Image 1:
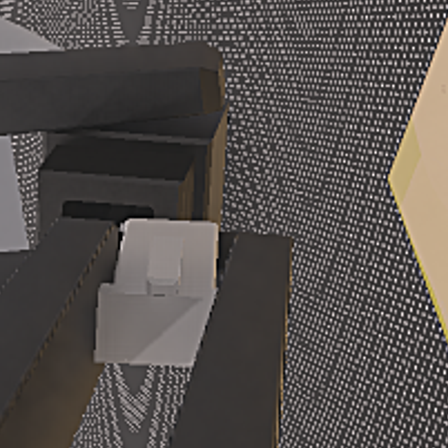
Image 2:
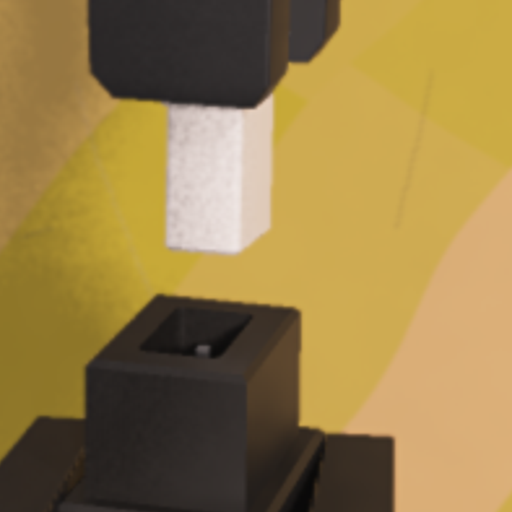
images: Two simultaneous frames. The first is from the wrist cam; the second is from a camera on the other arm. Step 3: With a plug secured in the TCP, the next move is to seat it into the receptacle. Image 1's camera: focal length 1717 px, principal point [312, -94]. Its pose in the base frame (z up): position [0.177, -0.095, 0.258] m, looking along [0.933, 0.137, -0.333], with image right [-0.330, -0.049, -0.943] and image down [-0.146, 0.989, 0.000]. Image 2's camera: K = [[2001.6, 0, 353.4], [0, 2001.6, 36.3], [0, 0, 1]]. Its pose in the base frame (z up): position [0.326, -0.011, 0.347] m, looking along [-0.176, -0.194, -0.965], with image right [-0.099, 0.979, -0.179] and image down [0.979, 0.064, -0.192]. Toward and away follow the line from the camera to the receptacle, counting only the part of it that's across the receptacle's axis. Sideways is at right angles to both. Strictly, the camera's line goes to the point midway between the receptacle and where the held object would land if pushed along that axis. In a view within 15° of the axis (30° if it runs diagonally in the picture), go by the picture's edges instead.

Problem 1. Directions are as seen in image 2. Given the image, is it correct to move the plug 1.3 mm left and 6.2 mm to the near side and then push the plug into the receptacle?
Not yet. Swing the plug's tail end 5 degrees to the near side, pivoting on its tip. Then make that move, and guide it straight in.
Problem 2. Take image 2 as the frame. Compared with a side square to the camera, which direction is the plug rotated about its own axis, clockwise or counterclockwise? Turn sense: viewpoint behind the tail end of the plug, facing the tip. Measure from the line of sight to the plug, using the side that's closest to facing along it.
Clockwise
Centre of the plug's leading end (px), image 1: [171, 247]
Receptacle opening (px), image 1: [107, 231]
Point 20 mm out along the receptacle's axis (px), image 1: [62, 314]
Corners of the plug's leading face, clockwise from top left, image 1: [126, 216], [219, 221], [215, 277], [123, 272]
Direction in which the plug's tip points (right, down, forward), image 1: [-0.04, -0.13, 0.99]
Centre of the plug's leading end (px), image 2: [218, 240]
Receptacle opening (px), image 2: [197, 331]
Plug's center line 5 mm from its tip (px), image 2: [220, 165]
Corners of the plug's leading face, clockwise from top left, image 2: [163, 250], [200, 225], [271, 231], [238, 256]
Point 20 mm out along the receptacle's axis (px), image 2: [199, 19]
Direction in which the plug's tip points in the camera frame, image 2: [-0.03, 0.99, 0.12]
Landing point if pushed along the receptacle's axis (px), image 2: [218, 298]
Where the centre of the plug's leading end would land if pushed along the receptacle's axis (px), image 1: [177, 232]
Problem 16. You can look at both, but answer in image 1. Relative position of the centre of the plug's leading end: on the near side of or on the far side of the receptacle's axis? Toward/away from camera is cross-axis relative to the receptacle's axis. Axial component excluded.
Near side
